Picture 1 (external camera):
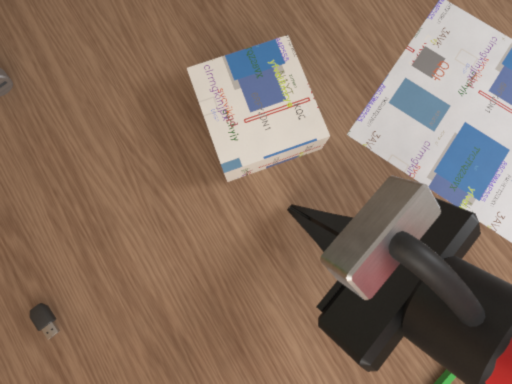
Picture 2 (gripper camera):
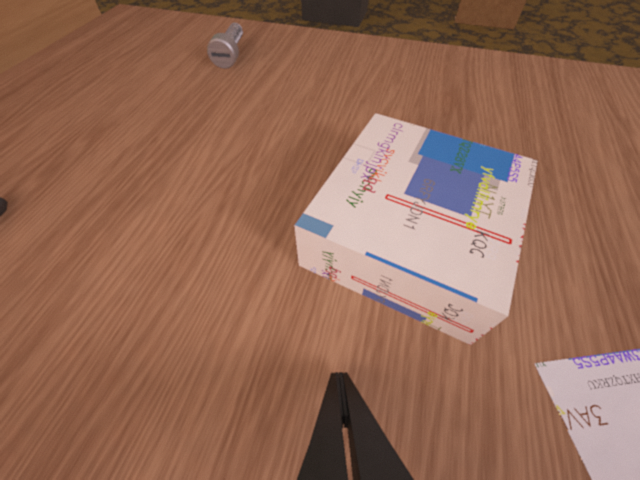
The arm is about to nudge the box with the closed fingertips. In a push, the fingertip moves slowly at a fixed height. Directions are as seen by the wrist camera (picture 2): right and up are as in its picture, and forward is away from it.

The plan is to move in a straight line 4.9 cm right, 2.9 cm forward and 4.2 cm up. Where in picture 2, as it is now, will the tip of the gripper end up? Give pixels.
(418, 286)

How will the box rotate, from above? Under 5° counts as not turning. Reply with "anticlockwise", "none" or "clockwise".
anticlockwise
